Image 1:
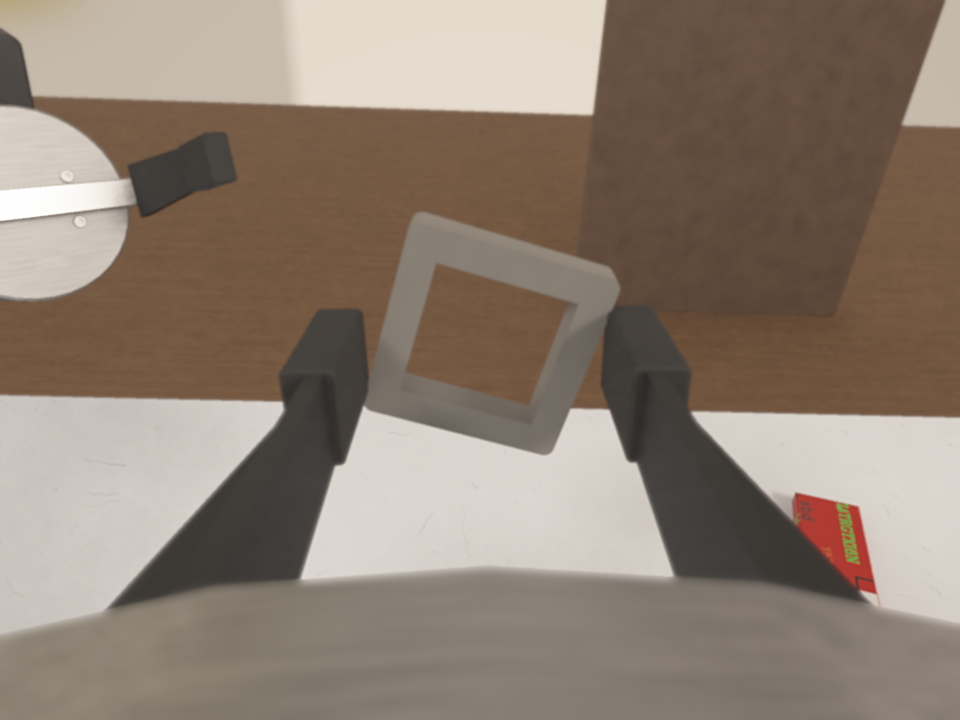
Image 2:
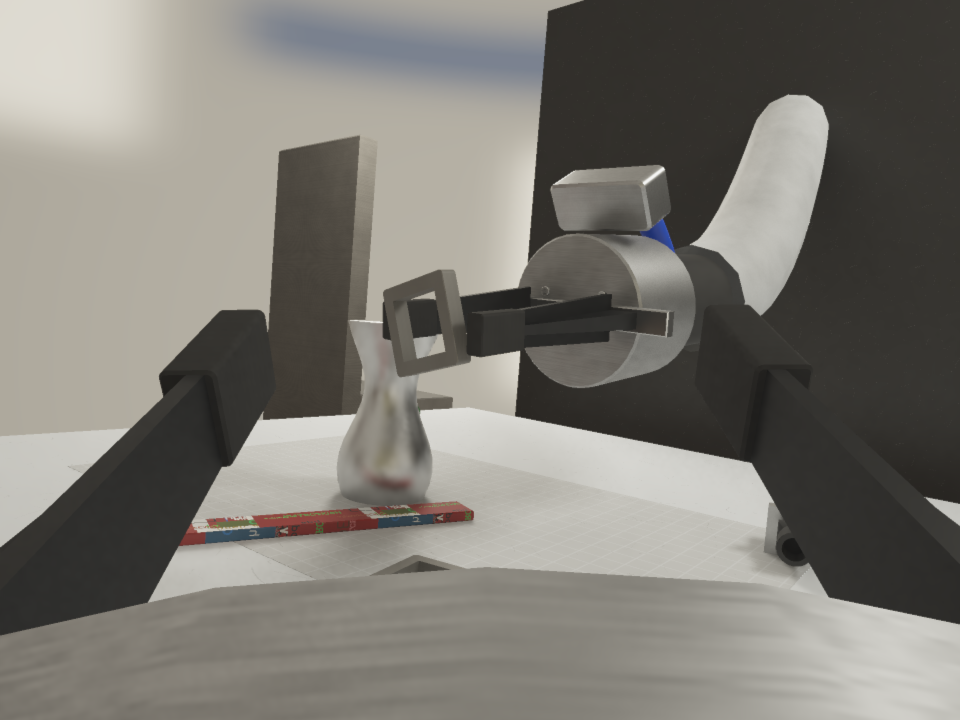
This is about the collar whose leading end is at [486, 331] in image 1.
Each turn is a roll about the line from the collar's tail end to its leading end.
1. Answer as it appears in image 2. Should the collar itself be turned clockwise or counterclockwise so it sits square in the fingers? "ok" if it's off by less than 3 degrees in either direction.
clockwise
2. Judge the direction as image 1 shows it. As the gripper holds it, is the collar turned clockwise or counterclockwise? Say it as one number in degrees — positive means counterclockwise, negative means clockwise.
-17
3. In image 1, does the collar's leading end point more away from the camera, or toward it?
away
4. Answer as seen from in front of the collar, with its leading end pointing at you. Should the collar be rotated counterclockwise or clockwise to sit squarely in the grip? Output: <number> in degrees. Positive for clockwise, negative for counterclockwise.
17
